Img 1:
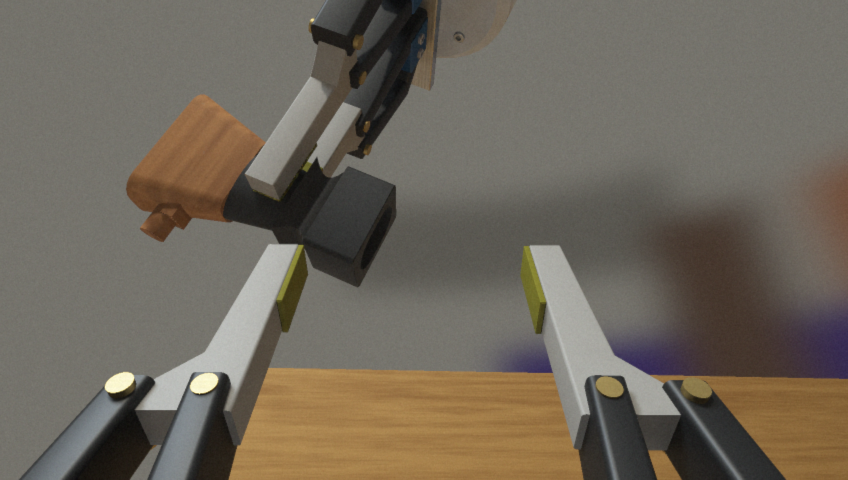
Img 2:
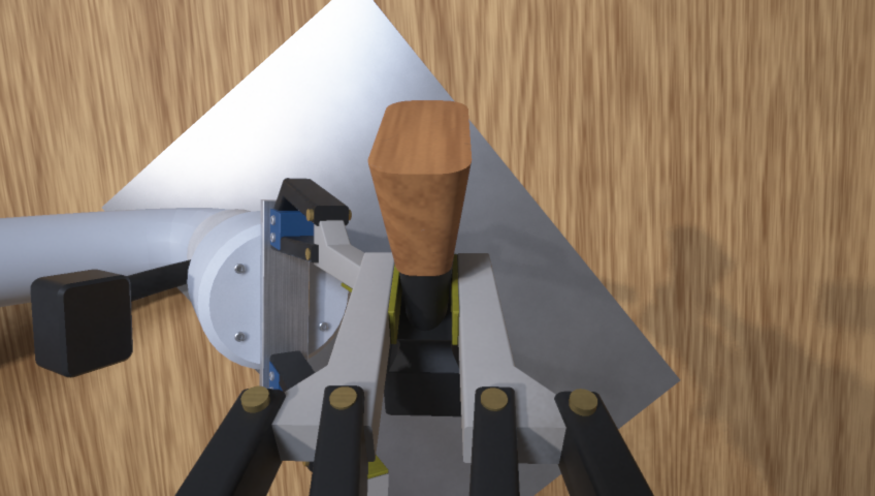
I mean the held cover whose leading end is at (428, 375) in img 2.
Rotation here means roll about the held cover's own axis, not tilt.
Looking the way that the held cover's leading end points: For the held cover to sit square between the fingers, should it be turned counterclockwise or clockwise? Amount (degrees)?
Counterclockwise, 1 deg
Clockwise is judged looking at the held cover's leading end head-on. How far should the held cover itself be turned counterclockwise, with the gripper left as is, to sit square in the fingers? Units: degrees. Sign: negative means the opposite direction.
-1
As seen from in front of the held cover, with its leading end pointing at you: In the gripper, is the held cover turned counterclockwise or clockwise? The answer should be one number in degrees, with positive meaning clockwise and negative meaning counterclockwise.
-1
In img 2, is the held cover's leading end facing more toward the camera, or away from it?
Away
